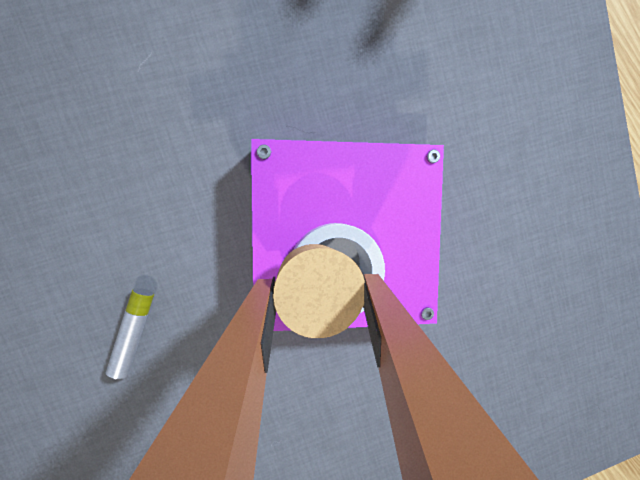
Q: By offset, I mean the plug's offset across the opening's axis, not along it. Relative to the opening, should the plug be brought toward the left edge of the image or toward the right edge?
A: It should be brought toward the right edge.

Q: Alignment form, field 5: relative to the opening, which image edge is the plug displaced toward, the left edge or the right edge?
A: Left edge

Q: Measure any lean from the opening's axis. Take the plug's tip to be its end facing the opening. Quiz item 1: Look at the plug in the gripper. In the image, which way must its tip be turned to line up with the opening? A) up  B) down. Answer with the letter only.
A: B

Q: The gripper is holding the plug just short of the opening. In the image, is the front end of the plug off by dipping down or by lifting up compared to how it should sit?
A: up

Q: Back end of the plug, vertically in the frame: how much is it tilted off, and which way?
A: 3°, down
